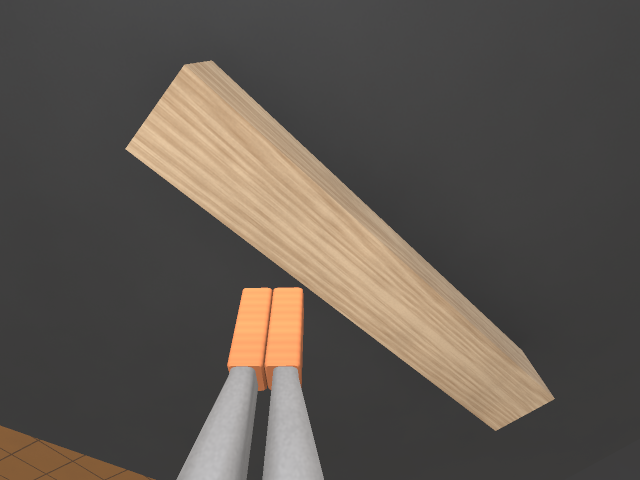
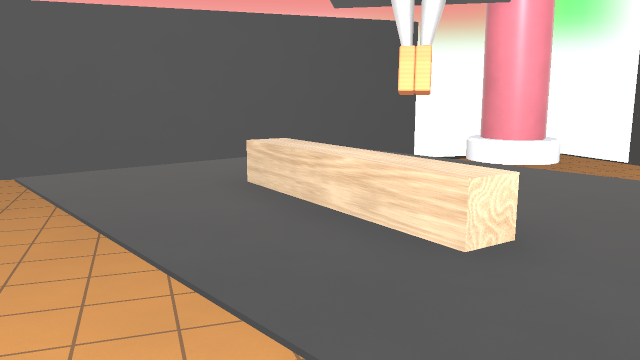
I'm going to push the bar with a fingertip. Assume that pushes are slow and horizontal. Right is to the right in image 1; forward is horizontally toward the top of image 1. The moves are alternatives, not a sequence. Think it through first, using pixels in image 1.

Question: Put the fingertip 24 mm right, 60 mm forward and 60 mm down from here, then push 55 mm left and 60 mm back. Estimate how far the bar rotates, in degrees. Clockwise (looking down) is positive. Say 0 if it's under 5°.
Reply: Center of mass: (377, 277)
Path: (351, 48) to (212, 211)
Looking along the push, its line passes 69 mm right of the center of mass.
Pushing on the right turns it counterclockwise.
Answer: -27

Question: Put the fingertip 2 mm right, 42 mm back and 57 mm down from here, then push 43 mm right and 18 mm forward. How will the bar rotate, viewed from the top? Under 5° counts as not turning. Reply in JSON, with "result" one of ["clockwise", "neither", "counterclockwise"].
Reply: Center of mass: (377, 277)
Path: (296, 295) to (392, 262)
Looking along the push, its line passes 1 mm right of the center of mass.
That leaves almost no lever to turn it.
Answer: {"result": "neither"}

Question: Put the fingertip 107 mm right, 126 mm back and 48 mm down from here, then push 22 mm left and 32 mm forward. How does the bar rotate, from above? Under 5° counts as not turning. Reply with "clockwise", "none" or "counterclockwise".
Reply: Center of mass: (377, 277)
Path: (487, 426) to (458, 386)
The line of the push goes through the center of mass.
That leaves almost no lever to turn it.
Answer: none
